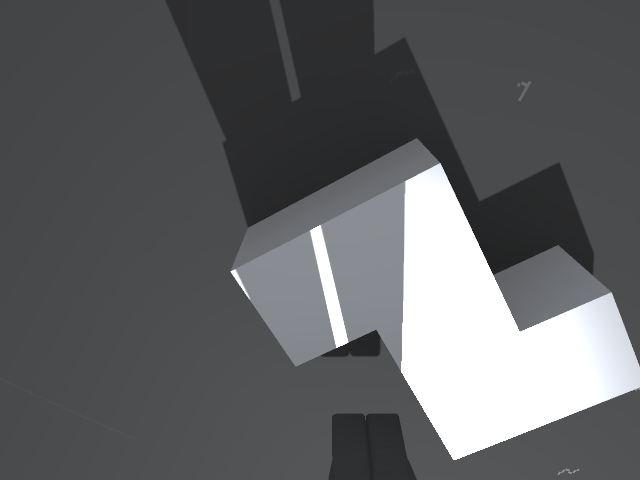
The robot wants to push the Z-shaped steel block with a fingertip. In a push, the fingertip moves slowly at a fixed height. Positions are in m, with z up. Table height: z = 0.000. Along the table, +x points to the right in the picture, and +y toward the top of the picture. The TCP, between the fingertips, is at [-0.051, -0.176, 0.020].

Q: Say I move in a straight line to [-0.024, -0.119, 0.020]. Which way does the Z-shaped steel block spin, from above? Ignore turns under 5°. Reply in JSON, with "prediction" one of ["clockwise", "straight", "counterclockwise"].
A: {"prediction": "counterclockwise"}
